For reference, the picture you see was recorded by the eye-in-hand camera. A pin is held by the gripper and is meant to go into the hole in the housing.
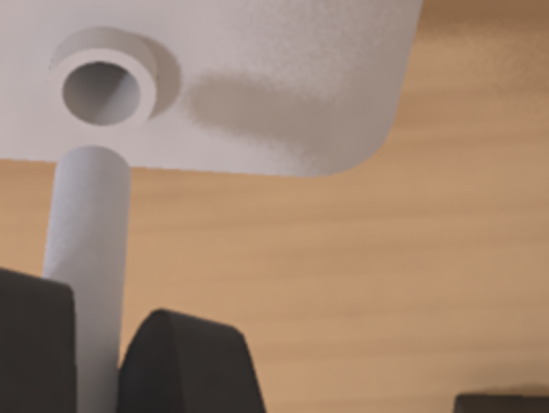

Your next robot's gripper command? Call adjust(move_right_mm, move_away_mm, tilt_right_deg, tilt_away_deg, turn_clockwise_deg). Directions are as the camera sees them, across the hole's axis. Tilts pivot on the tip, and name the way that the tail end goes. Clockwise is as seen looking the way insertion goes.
adjust(0.0, 0.2, 0, 0, 0)
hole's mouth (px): (101, 94)
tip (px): (93, 175)
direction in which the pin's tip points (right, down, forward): [0.07, -0.74, 0.67]
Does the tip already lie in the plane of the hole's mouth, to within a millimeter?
no
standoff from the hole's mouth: 10.6 mm
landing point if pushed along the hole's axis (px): (102, 92)
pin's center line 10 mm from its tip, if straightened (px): (83, 265)
